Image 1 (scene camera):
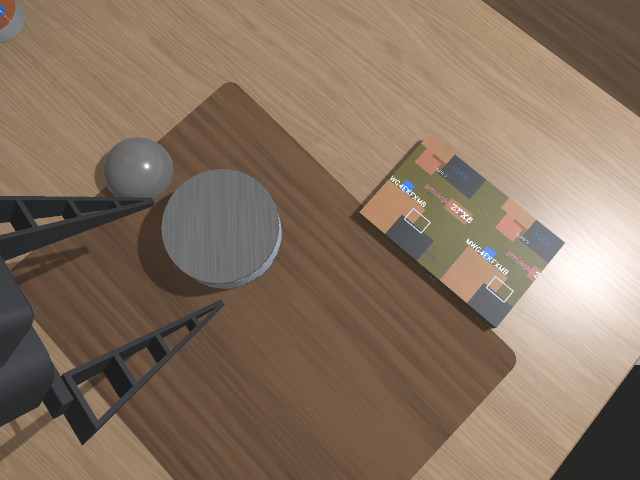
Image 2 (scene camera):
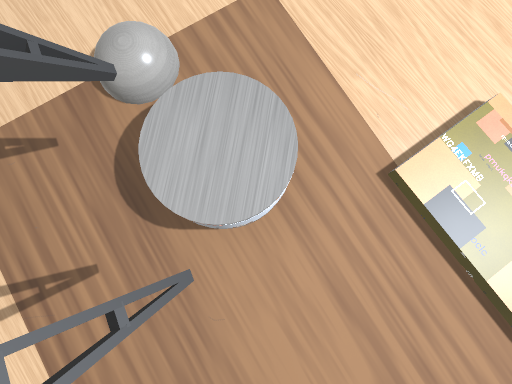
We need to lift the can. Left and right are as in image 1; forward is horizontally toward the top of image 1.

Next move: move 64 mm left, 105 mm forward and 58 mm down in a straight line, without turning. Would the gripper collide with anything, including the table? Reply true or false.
false
